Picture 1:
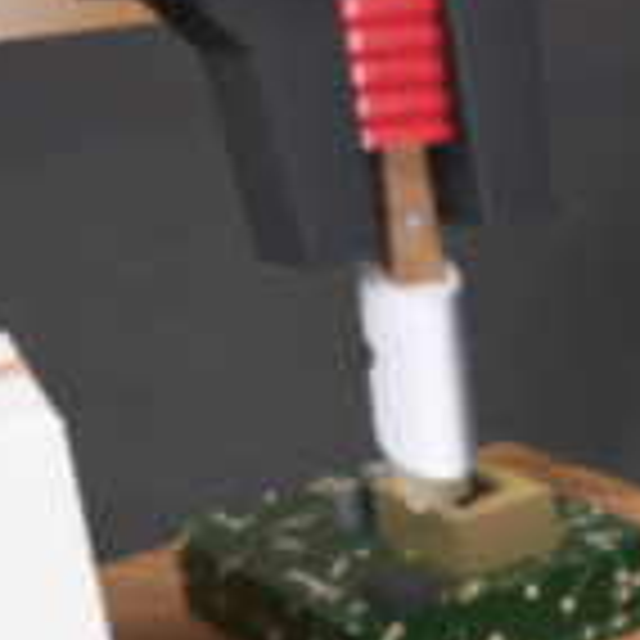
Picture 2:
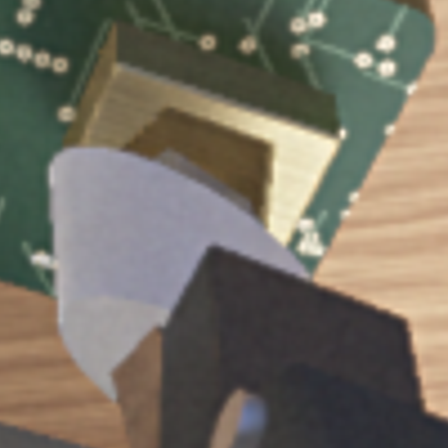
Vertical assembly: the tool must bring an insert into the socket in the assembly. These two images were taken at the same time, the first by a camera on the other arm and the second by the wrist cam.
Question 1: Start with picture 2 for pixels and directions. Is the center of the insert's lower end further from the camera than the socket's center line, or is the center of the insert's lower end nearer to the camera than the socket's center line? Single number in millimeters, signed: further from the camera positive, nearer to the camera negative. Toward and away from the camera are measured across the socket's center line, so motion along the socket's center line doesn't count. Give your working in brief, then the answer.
Picture 2: tip at (183, 201), socket at (201, 163)
Picture 1: tip at (431, 489), socket at (460, 484)
Let g be the gap along the axis, d the offset away from picture 2's camera, and s the offset to the right in picture 2
s ≈ -1.8 mm
In picture 2 it looks 3.4 mm out along the axis: 0.54 g + 0.84 d + 0.01 s = 3.4
In picture 1 it looks -0.1 mm out along the axis: 0.95 g - 0.25 d - 0.19 s = -0.1
Solving: g = 0.5 mm, d = 3.7 mm
Final answer: 3.7

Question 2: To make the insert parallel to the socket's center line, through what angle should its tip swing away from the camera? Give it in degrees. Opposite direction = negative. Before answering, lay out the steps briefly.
If it were straight, the insert would be seen about 34° from end-on
It's seen about 34° from end-on
Its rear end leans 34 - 34 = 0°
Final answer: 0

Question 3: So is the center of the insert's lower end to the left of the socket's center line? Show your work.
Tip at (183, 201), socket at (201, 163)
Gap along the axis ≈ 0.5 mm
Pushed straight in, it lands at (183, 198)
Its miss has a component of 20.0 px to the left
Scale that way ≈ 10.93 px/mm
Offset = 20.0 / 10.93 = 1.8 mm
Final answer: yes

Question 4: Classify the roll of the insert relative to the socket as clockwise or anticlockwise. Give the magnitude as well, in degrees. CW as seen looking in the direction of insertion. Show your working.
Across its tip, its midline runs from (158, 227) to (209, 174)
Matched to the socket, that would run from (168, 232) to (198, 169)
So it's rolled about 18° clockwise
Final answer: 18 deg clockwise
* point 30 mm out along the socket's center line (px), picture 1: (425, 256)
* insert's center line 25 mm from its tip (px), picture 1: (410, 300)
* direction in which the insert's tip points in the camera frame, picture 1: [0.04, 0.93, 0.35]
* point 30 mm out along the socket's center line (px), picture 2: (214, 367)
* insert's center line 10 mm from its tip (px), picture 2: (193, 263)
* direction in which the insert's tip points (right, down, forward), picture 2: [-0.10, -0.58, 0.81]
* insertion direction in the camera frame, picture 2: [-0.04, -0.58, 0.81]
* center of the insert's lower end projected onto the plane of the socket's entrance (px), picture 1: (431, 493)
